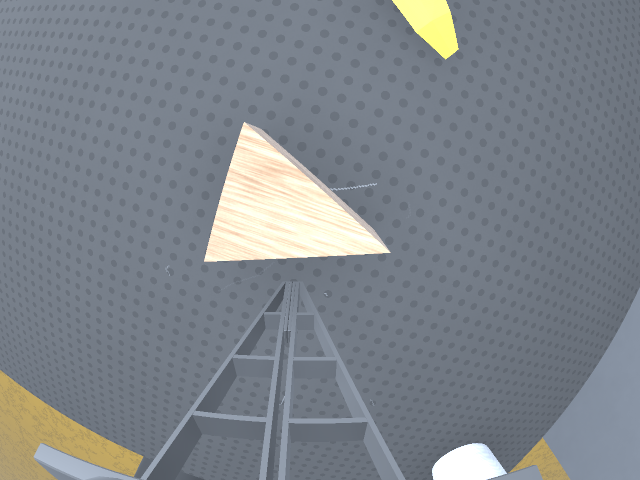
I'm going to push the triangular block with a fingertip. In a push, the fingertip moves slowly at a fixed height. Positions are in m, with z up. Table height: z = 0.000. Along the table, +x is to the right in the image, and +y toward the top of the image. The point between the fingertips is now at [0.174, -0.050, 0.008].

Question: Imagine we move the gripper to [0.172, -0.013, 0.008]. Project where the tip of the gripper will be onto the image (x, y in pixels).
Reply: [285, 205]

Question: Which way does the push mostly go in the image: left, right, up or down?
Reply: up

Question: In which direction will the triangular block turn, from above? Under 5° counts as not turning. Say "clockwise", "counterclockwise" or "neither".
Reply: neither
